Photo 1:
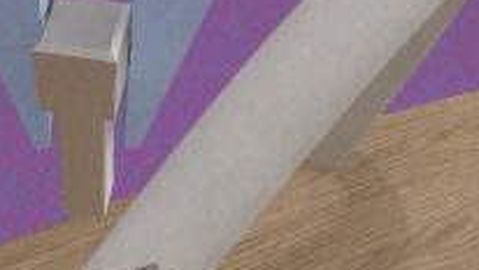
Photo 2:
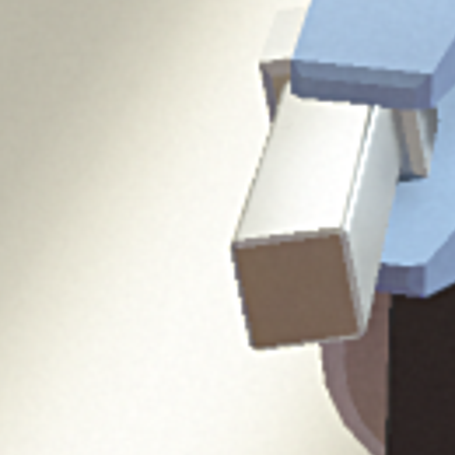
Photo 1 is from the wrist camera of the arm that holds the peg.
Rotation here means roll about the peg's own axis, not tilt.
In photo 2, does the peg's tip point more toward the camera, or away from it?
Toward
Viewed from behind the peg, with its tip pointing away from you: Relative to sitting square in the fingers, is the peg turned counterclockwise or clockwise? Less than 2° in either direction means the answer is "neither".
Clockwise
